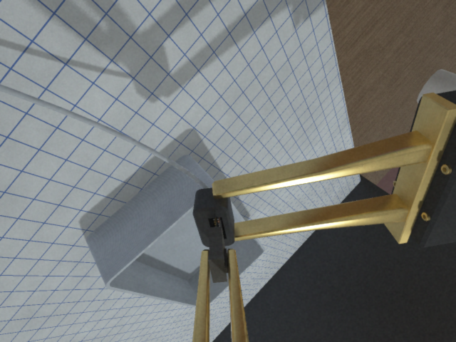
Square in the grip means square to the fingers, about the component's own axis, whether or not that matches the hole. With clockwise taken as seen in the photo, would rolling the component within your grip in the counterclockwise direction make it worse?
Yes
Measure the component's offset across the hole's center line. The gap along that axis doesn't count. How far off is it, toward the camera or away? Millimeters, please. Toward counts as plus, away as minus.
-2.7 mm
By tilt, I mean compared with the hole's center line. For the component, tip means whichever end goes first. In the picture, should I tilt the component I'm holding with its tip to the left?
No
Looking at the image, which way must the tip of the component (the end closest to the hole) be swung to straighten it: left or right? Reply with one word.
right
